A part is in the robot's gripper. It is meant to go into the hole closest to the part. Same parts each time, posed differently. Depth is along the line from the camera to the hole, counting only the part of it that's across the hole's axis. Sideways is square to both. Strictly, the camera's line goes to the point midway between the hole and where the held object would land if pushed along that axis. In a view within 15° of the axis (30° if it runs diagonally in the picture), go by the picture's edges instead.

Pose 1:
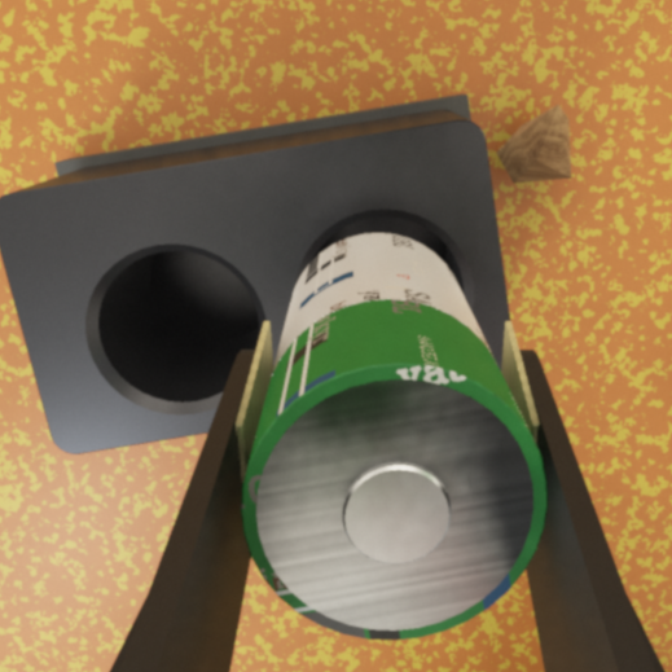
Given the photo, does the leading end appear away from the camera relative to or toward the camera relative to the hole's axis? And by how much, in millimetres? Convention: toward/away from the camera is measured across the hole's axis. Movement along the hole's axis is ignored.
Toward, 2 mm
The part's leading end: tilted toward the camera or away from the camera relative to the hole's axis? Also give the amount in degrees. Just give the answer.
0°
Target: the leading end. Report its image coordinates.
[377, 317]
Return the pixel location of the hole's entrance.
[384, 297]
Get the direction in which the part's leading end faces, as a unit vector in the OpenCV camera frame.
[-0.06, -0.20, 0.98]

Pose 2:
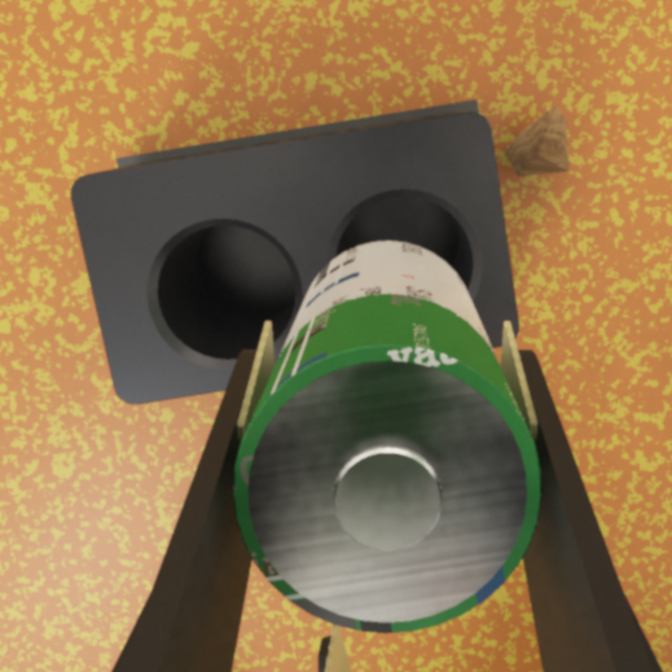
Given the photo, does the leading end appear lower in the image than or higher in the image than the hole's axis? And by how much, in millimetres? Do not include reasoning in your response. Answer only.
Lower, 2 mm
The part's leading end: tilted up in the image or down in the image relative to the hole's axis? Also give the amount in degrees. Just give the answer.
0°
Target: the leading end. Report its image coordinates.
[387, 326]
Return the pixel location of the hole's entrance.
[404, 266]
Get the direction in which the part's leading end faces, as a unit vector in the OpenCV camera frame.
[-0.01, -0.14, 0.99]

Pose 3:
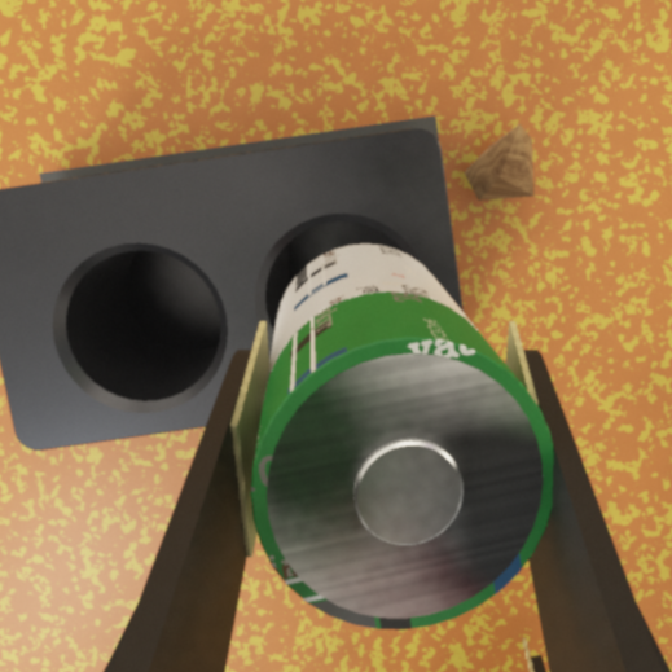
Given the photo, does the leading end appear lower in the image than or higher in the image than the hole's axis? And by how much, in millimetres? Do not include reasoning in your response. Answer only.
0 mm
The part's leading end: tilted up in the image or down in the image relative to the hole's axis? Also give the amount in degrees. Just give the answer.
0°
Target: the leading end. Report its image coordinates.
[364, 329]
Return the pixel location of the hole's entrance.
[342, 300]
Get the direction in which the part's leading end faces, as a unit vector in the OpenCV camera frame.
[-0.12, -0.12, 0.99]

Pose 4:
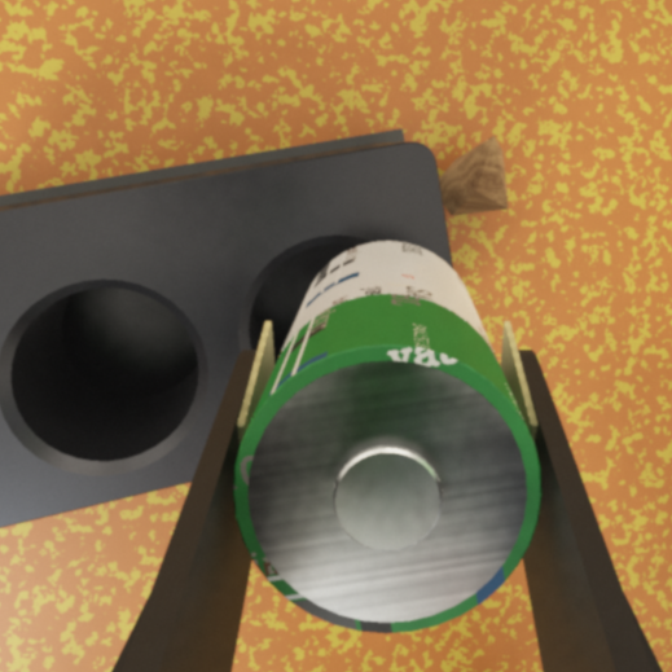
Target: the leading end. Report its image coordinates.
[387, 326]
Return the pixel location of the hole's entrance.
[335, 329]
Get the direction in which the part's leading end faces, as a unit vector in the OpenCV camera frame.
[-0.01, -0.14, 0.99]

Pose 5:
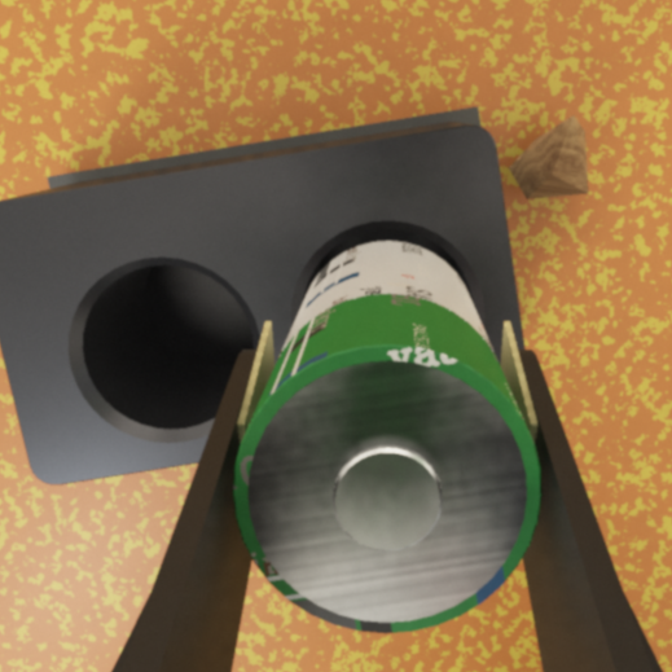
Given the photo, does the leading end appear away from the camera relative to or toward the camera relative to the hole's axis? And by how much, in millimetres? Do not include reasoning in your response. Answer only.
0 mm
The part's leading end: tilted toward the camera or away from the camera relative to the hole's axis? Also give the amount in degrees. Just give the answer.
0°
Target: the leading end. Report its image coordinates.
[387, 326]
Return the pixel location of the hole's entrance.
[387, 316]
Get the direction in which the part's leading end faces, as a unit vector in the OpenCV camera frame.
[-0.01, -0.14, 0.99]

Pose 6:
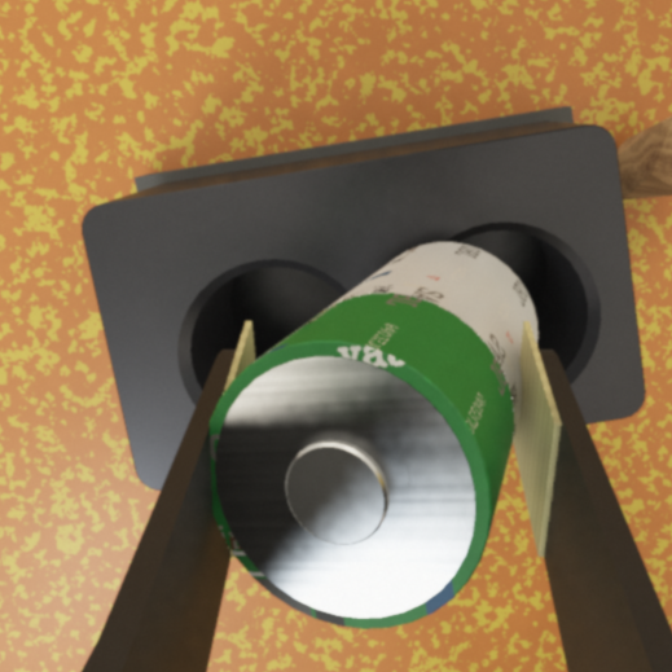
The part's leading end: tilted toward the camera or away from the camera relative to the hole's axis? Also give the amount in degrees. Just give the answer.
Away, 6°
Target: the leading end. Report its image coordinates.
[448, 328]
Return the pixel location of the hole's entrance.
[502, 319]
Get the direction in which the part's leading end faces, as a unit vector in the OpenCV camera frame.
[0.27, -0.13, 0.95]

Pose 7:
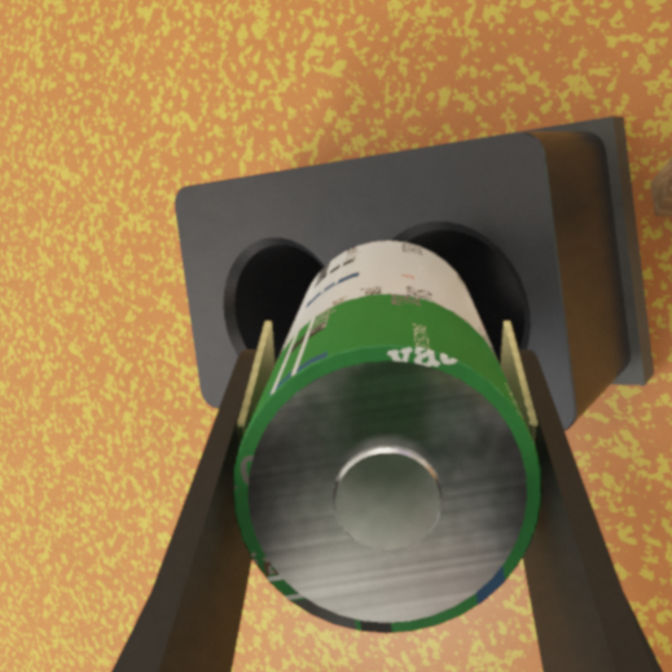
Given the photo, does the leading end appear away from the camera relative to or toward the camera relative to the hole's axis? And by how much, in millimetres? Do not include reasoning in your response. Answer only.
Away, 1 mm
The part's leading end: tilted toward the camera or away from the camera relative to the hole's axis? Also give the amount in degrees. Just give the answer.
Away, 29°
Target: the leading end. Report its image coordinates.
[387, 326]
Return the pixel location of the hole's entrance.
[443, 312]
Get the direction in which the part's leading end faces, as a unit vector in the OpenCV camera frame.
[-0.01, -0.14, 0.99]
